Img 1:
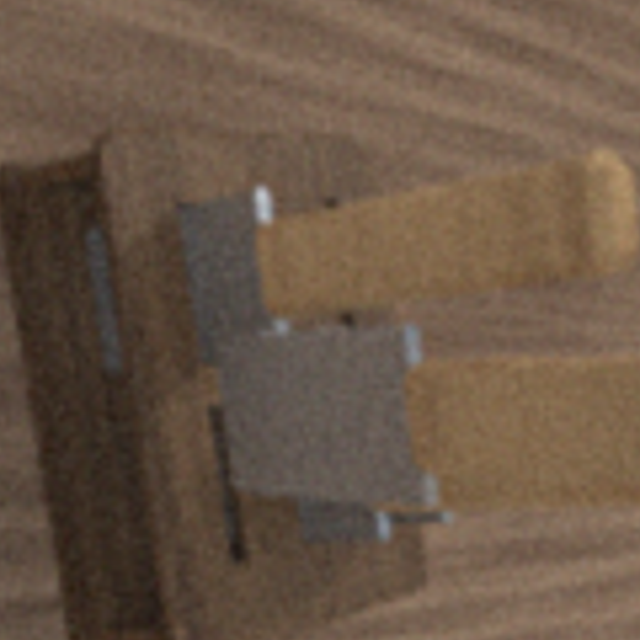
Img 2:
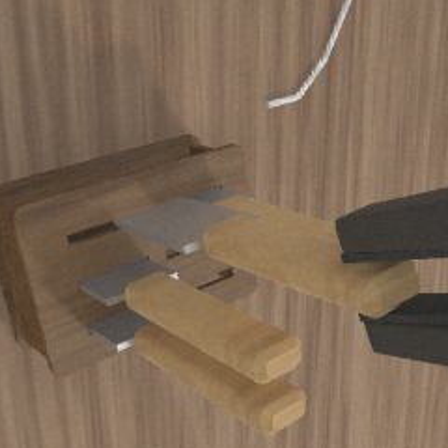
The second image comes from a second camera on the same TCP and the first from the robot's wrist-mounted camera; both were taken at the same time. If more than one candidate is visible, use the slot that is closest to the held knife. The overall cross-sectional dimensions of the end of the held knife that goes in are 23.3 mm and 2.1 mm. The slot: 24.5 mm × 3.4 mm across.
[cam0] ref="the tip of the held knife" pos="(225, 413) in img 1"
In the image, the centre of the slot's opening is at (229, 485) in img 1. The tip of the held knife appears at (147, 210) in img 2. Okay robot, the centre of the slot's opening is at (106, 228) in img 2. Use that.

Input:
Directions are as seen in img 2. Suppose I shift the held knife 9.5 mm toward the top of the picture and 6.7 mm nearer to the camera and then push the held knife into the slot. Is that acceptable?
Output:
No. That move goes the wrong way. Swing the held knife's tail end 5° further from the camera, pivoting on its tip. Roll it 2° clockwise, as seen from its tail end. Move the held knife 9.5 mm toward the bottom of the picture and 6.7 mm nearer to the camera. Then slide it straight in.

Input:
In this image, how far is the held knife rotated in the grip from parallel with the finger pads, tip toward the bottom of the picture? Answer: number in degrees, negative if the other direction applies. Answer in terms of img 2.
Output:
-13

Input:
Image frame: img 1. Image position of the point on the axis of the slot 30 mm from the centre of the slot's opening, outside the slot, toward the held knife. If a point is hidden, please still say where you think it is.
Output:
(369, 479)

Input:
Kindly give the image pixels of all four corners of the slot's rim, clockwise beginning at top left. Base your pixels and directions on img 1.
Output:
(208, 406), (225, 403), (249, 562), (232, 567)

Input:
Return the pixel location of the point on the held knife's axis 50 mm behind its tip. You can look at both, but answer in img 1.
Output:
(468, 417)

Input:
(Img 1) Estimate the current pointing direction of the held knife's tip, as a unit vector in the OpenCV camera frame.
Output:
[-0.77, -0.02, 0.64]

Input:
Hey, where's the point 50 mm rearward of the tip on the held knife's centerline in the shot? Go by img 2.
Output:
(242, 241)

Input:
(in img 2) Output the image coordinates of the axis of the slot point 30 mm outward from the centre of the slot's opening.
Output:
(160, 253)

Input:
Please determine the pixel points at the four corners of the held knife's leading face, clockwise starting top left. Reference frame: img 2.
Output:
(112, 220), (179, 197), (180, 201), (113, 224)

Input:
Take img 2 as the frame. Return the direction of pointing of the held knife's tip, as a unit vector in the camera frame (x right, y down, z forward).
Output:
[-0.60, -0.23, 0.76]

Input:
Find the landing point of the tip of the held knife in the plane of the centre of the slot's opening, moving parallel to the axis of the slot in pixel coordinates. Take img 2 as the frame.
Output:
(136, 206)

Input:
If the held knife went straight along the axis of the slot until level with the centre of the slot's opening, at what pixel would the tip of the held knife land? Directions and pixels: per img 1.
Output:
(198, 416)

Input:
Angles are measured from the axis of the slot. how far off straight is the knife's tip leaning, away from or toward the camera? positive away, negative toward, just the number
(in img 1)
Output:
+4°

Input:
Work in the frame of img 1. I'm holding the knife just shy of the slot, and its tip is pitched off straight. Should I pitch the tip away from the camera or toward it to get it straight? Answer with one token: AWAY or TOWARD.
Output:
TOWARD

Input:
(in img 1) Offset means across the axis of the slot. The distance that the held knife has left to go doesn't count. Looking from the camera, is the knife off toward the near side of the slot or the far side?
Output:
Near side
